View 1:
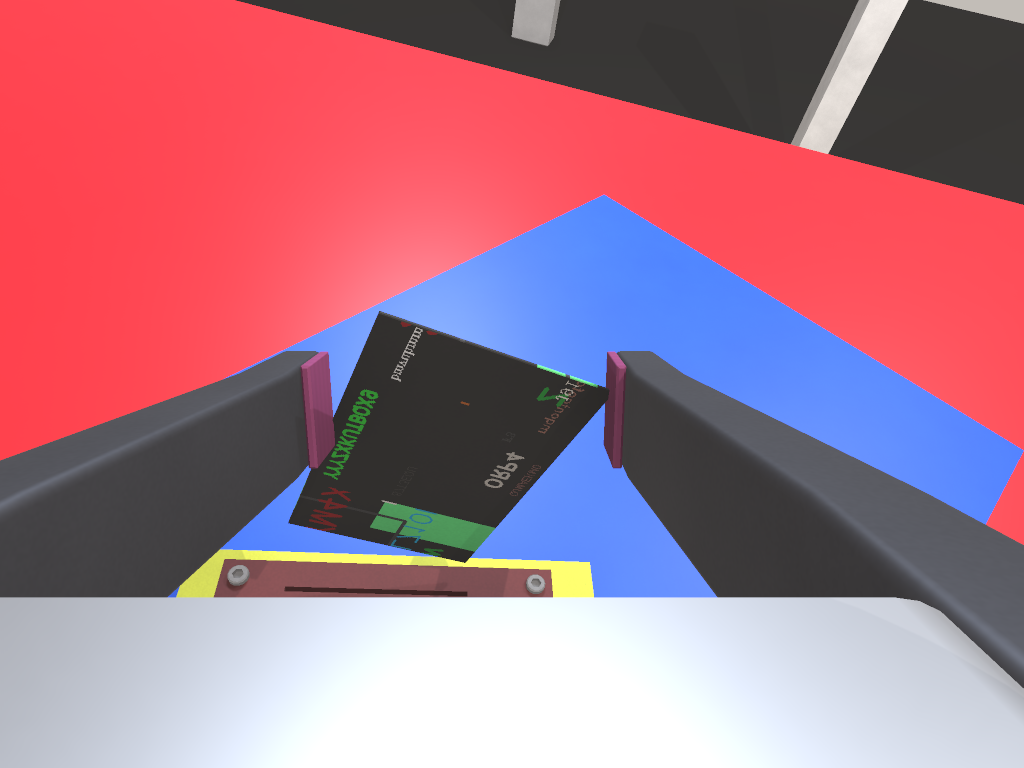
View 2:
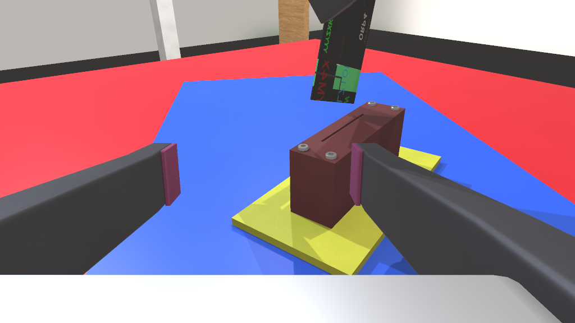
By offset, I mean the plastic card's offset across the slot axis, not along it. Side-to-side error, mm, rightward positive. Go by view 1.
1.3 mm

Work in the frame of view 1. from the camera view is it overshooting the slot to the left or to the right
to the right

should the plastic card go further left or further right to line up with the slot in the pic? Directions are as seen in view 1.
further left

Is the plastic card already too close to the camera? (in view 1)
No

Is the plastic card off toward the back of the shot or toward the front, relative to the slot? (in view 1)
Toward the back

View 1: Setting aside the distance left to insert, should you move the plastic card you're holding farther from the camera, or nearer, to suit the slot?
Nearer

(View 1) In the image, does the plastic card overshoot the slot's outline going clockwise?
Yes.

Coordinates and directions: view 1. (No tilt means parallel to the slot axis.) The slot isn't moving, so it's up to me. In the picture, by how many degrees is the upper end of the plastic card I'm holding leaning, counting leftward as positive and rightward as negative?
-18°

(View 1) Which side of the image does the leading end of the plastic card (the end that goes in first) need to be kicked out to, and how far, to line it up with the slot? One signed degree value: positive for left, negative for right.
-18°
